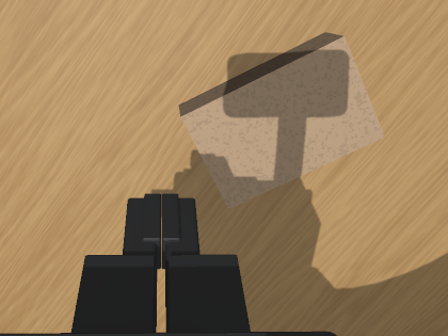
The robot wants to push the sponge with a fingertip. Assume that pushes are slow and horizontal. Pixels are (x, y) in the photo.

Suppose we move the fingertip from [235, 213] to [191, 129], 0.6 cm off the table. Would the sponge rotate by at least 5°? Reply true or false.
true
